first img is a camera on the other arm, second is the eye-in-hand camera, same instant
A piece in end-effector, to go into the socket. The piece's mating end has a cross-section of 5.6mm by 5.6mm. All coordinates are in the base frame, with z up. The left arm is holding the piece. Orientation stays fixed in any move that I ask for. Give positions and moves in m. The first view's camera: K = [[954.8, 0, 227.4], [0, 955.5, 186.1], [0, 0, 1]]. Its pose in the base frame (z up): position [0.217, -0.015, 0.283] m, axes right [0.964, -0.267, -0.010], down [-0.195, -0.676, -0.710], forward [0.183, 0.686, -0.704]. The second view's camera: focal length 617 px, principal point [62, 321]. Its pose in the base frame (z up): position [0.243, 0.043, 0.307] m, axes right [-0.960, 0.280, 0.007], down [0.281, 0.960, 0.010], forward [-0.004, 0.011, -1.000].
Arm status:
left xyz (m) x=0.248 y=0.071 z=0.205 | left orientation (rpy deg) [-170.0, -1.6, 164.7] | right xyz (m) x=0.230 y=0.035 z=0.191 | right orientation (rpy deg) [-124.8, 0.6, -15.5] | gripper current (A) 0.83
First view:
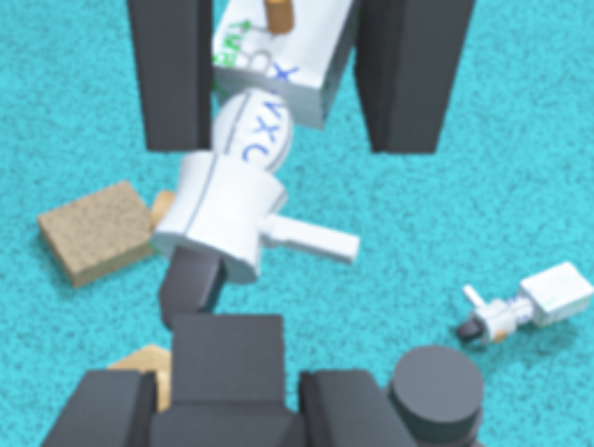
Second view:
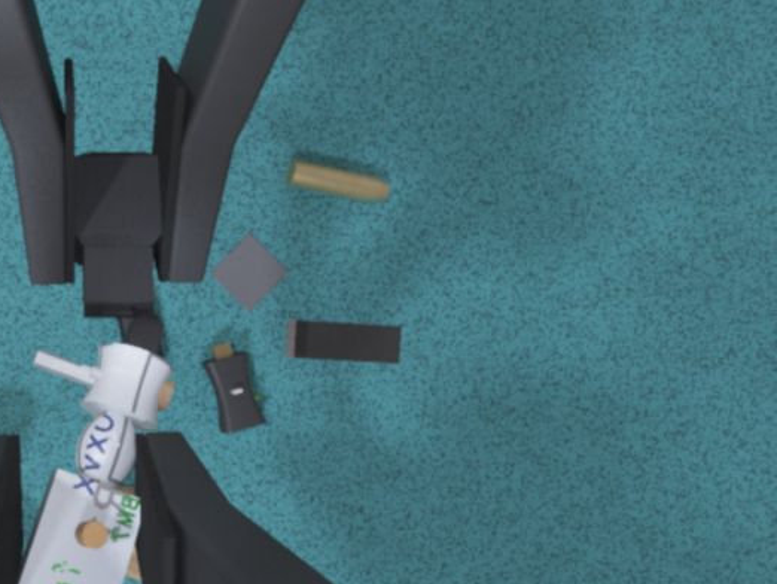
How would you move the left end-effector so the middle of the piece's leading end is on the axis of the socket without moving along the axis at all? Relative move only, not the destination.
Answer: x=0.005 y=-0.002 z=0.001
